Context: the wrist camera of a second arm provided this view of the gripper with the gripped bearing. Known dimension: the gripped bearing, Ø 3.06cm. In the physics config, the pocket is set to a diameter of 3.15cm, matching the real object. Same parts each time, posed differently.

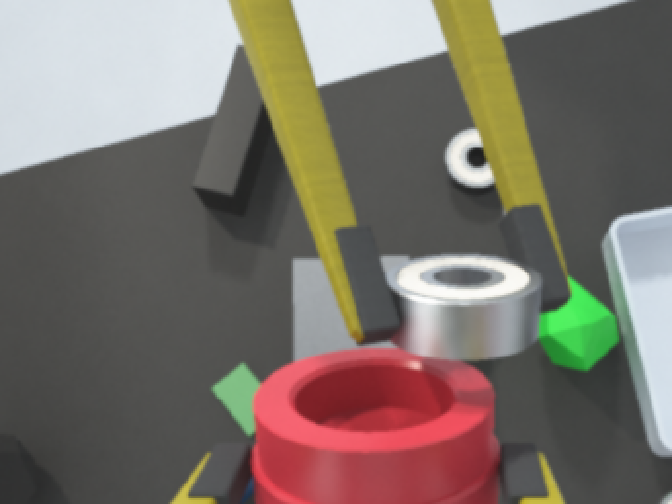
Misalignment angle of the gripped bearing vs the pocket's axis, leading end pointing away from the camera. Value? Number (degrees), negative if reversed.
0.0

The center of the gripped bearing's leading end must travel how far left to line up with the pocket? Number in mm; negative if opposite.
17.3

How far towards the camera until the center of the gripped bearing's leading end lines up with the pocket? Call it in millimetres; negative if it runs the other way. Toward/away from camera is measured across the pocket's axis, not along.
7.3

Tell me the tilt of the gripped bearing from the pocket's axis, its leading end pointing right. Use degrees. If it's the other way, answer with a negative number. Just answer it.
0.0

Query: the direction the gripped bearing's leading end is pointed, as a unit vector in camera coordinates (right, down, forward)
[0.00, 0.89, 0.45]

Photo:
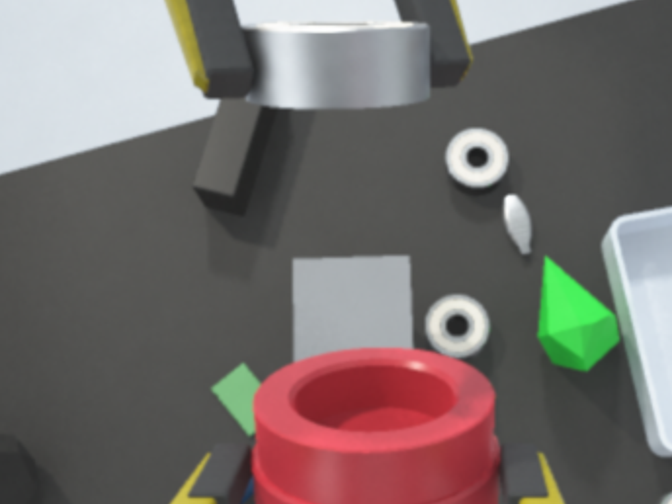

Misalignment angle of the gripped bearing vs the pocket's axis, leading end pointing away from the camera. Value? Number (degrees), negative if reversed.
0.0

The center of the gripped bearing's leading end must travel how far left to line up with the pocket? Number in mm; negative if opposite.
-4.3

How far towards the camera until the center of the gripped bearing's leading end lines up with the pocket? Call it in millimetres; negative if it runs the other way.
0.8

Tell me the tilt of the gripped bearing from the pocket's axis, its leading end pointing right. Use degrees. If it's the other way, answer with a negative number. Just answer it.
0.0

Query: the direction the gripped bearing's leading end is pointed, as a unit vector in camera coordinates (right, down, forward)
[0.00, 0.89, 0.45]

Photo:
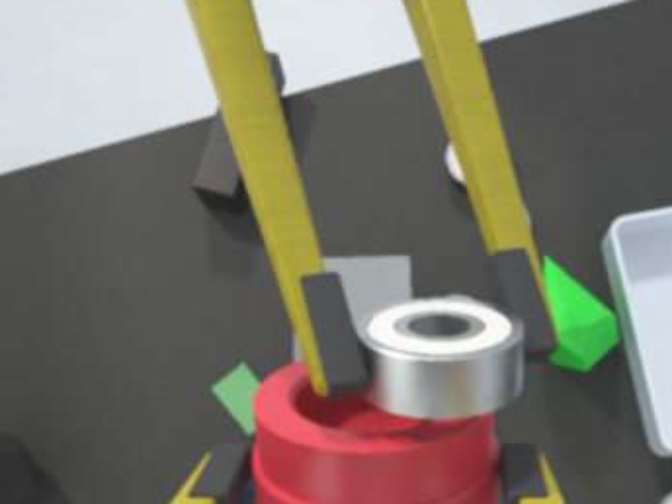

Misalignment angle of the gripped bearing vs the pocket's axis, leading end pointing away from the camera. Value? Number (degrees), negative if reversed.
0.0

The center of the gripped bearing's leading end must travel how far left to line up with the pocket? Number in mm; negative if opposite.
12.4

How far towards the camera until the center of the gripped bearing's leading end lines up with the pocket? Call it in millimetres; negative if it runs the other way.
-7.7

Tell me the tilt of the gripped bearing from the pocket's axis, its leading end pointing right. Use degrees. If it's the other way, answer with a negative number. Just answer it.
0.0

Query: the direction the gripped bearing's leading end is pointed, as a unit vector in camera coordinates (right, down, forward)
[0.00, 0.89, 0.45]

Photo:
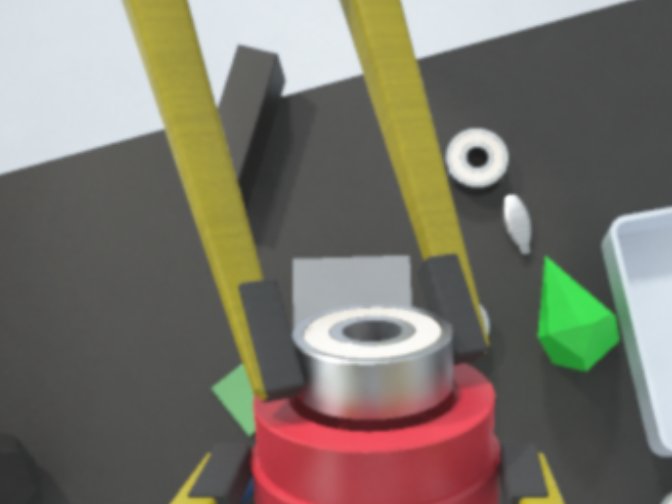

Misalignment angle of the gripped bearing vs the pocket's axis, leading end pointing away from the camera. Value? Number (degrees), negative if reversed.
0.0

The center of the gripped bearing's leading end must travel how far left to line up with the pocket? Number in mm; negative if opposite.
0.0

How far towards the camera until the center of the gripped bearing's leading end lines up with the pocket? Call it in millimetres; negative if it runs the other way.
0.0

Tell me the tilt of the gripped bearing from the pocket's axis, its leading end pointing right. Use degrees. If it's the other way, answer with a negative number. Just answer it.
0.0

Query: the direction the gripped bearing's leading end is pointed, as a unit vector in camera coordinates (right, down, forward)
[0.00, 0.89, 0.45]

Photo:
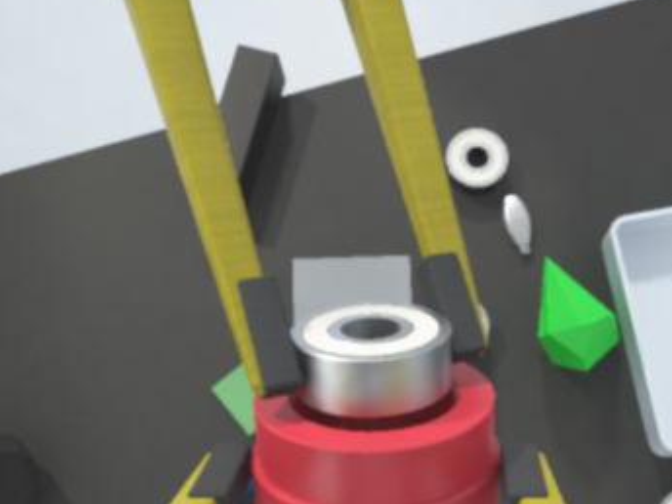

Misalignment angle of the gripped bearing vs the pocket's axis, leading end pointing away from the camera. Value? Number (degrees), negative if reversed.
0.2

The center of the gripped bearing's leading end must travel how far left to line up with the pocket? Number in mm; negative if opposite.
-0.1

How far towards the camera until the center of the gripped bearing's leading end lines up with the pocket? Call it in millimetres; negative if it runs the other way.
0.4

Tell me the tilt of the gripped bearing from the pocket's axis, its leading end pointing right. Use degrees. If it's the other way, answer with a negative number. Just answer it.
0.7

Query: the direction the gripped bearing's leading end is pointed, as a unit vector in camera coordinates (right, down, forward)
[0.01, 0.89, 0.45]

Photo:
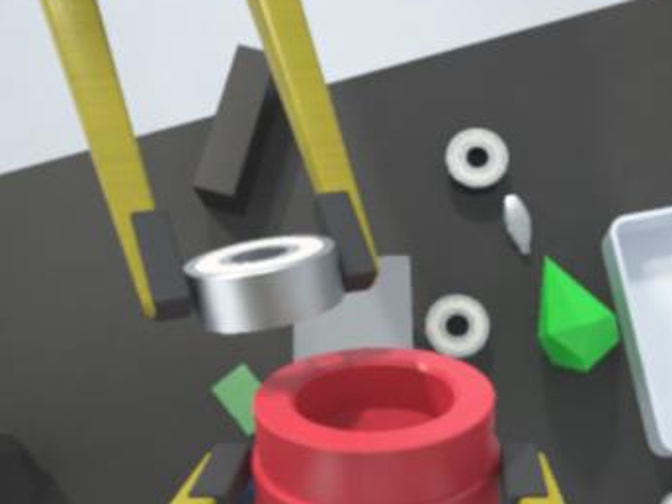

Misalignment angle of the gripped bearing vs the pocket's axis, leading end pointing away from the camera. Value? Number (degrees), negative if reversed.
-3.6

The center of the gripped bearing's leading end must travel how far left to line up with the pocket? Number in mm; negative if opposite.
-19.5

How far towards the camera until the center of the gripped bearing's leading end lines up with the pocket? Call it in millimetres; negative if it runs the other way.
18.1

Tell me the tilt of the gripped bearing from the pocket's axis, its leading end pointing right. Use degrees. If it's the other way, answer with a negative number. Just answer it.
7.2

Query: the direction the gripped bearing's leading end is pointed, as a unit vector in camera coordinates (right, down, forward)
[0.13, 0.91, 0.40]
